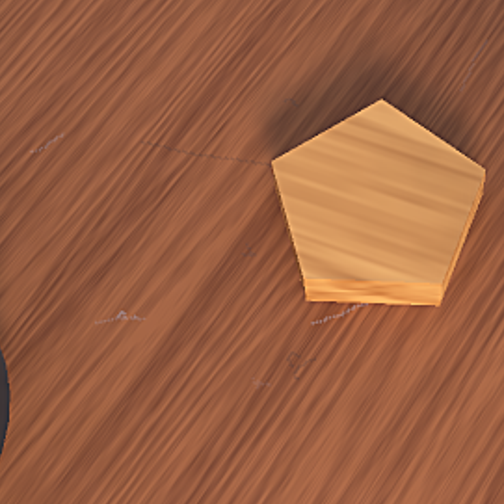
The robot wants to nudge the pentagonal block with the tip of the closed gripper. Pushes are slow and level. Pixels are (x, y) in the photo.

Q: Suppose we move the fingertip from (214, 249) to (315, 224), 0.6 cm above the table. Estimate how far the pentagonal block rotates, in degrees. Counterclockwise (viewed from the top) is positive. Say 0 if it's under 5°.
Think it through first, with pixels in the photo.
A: In the photo, it goes mostly right.
The center of mass is at (377, 209).
The push's line passes through the center of mass.
Pushing right, through the center of mass, slides it with almost no turn.
Answer: 0
